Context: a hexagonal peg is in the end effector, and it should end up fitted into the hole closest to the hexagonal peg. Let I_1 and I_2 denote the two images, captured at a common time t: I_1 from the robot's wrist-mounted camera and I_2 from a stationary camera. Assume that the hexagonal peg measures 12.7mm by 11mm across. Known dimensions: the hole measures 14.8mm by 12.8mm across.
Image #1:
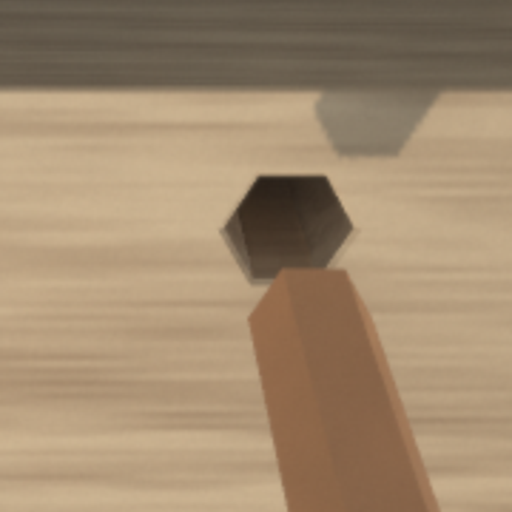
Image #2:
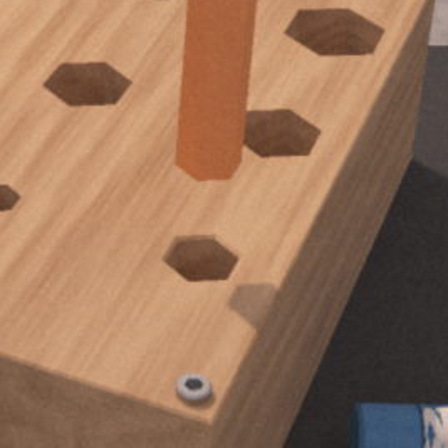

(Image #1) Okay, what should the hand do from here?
It's lined up and straight, so push it straight in.

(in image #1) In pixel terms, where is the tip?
(310, 318)

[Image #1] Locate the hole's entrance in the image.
(289, 229)

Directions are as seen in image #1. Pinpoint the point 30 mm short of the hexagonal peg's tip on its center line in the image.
(352, 469)

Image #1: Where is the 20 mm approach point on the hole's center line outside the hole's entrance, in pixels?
(312, 306)

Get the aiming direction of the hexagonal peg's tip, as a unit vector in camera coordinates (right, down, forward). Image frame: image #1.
[-0.01, -0.47, 0.88]

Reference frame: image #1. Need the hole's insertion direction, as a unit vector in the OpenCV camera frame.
[-0.01, -0.47, 0.88]

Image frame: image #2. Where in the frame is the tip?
(208, 163)

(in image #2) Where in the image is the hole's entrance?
(202, 257)

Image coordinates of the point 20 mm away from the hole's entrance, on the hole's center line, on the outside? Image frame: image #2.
(209, 172)

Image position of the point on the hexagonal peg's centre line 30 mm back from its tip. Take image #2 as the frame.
(220, 25)

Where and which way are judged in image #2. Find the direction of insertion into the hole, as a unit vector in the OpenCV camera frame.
[-0.04, 0.88, 0.47]

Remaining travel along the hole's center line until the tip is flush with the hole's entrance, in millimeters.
21.7 mm

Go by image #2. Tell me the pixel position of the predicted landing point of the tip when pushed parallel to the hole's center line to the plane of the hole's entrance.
(200, 255)

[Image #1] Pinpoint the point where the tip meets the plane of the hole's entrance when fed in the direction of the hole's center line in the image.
(285, 234)

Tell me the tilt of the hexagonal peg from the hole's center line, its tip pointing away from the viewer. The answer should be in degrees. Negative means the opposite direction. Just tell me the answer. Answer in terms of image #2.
0
